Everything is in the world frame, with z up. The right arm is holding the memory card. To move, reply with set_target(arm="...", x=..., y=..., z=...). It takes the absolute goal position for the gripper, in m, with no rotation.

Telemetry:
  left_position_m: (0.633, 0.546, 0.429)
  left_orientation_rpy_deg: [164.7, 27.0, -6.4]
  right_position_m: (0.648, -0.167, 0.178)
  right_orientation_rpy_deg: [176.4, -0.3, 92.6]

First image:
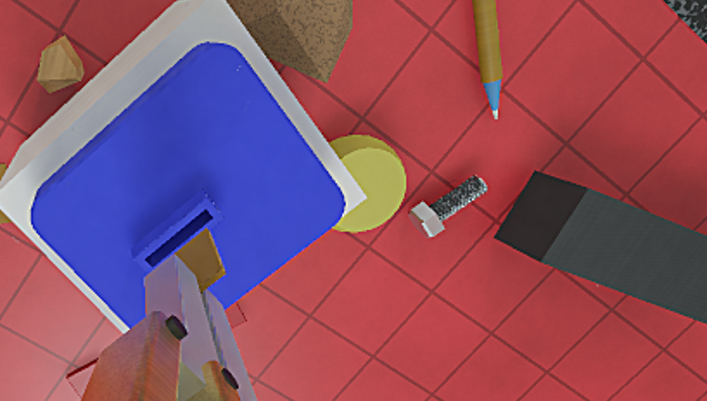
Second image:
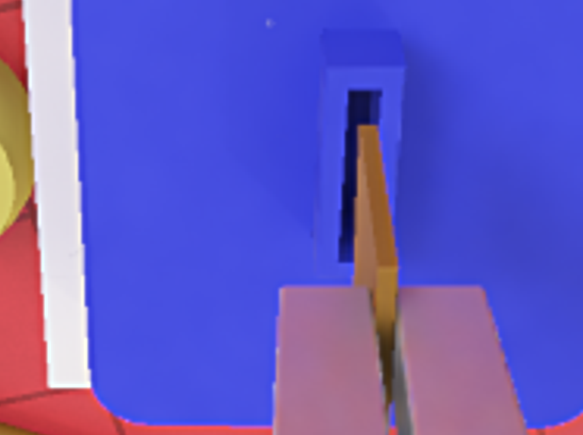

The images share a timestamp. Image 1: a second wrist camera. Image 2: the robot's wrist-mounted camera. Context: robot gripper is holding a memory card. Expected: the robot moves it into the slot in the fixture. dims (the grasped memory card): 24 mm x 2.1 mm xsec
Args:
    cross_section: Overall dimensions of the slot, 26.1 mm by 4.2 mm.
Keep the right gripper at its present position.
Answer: set_target(arm="right", x=0.648, y=-0.167, z=0.178)

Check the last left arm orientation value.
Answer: [164.7, 27.0, -6.4]

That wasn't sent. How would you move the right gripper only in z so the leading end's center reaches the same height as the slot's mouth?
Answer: set_target(arm="right", x=0.648, y=-0.167, z=0.167)
